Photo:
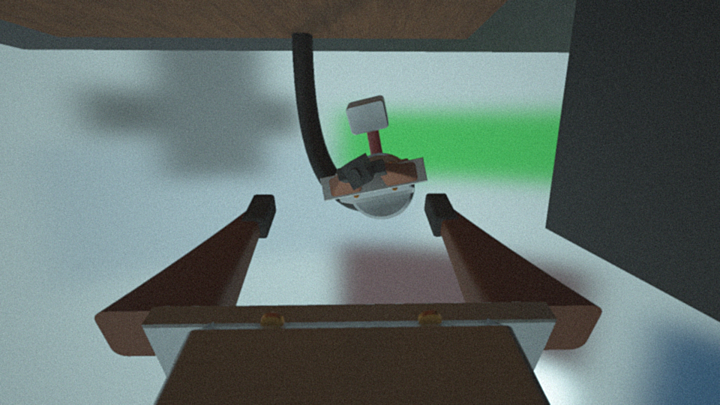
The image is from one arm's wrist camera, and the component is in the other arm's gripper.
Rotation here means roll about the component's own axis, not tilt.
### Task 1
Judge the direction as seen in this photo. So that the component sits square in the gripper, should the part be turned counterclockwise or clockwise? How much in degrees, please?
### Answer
17° clockwise
